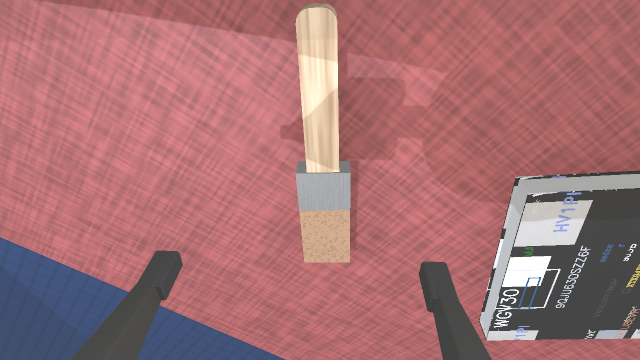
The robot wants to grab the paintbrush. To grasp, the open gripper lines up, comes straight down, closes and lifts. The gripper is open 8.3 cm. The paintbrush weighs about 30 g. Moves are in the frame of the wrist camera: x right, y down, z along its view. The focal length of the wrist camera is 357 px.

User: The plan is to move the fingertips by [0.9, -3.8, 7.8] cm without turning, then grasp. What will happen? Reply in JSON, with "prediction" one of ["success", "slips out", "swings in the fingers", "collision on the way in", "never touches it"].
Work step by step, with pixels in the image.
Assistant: Open fingertips: [250, 161] and [396, 166]
Their height above the table: 0.5 cm
Way in: clear.
The fingers overlap it by 0.8 cm from their tips.
Width at the pads: 2.9 cm
Once gripped, the pads press on it head-on.
Weight: about 30 g
Center of mass: [323, 169], 0.2 cm horizontally from the middle of where it's gripped
The pads can hold that.
Answer: {"prediction": "success"}

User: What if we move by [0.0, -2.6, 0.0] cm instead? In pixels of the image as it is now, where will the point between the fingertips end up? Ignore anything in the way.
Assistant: [299, 187]

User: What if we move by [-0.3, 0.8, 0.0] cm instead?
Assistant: [292, 285]

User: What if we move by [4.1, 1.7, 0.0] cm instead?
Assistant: [418, 310]

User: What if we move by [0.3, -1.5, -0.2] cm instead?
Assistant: [309, 219]

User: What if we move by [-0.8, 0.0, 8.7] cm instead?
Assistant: [295, 229]

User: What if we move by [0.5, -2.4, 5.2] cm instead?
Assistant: [316, 190]

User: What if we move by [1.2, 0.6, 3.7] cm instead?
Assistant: [331, 255]
